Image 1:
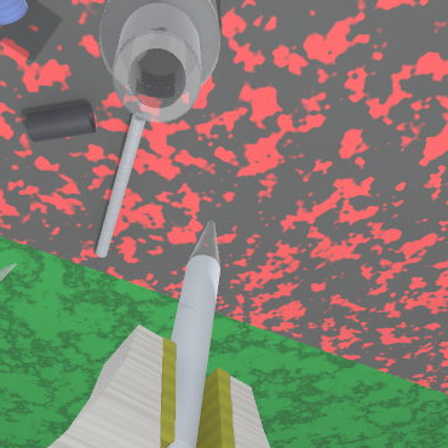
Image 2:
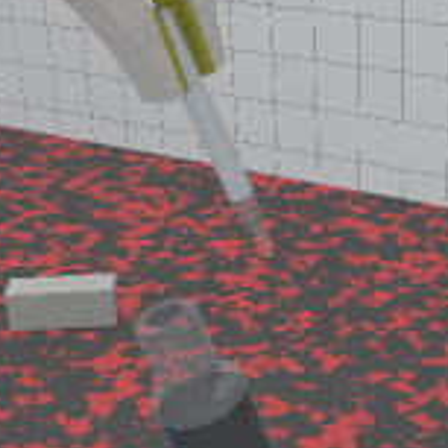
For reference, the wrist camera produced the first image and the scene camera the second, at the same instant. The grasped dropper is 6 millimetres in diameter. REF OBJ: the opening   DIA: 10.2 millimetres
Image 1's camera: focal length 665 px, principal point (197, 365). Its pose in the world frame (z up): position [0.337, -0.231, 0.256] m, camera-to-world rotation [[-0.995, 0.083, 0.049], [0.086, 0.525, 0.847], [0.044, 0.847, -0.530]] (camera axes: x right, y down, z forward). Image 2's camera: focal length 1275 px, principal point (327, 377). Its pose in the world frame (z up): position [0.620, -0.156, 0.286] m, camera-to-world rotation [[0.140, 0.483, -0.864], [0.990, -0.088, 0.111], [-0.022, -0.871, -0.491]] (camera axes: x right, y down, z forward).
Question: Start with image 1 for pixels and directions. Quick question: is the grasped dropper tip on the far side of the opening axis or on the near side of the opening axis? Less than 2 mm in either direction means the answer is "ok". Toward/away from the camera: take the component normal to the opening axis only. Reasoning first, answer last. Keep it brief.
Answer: Image 1: tip at (211, 223), opening at (157, 79)
Image 2: tip at (270, 256), opening at (163, 314)
Let g be the gap along the axis, d the offset away from image 1's camera, and s the offset to the right in image 1
s ≈ 9.9 mm
In image 1 it looks 25.3 mm out along the axis: 0.31 g + 0.94 d - 0.12 s = 25.3
In image 2 it looks 2.7 mm out along the axis: 0.91 g - 0.1 d + 0.41 s = 2.7
Solving: g = 1.5 mm, d = 27.7 mm
Answer: far side

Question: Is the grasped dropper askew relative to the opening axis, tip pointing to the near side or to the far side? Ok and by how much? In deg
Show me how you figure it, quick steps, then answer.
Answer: If it were straight, the grasped dropper would be seen about 29° from end-on
It's seen about 27° from end-on
Its tail end leans 29 - 27 = 2° to the near side, so its tip points to the far side
Answer: far side, 2°

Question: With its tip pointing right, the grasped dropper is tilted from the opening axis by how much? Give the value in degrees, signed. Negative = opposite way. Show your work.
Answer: Tip at (211, 223)
50 mm back along its center line: (183, 381)
If it were straight, that would be at (223, 395)
The difference has a component of 39.6 px left
At about 6.93 px/mm, that's 39.6 / 6.93 = 5.7 mm
Its tail end leans asin(5.7 / 50) = 7° that way, so its tip points right
Answer: 7

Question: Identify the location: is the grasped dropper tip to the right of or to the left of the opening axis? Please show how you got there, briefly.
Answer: Tip at (211, 223), opening at (157, 79)
Gap along the axis ≈ 1.6 mm
Pushed straight in, it lands at (211, 219)
Its miss has a component of 52.3 px right
Scale that way ≈ 5.27 px/mm
Offset = 52.3 / 5.27 = 9.9 mm
Answer: right
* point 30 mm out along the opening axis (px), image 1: (151, 150)
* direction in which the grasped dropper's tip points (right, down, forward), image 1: [0.10, -0.62, 0.78]
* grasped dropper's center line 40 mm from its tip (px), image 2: (204, 115)
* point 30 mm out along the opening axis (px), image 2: (114, 204)
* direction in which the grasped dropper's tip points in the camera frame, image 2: [0.34, 0.73, 0.59]
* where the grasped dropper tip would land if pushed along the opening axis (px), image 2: (273, 262)
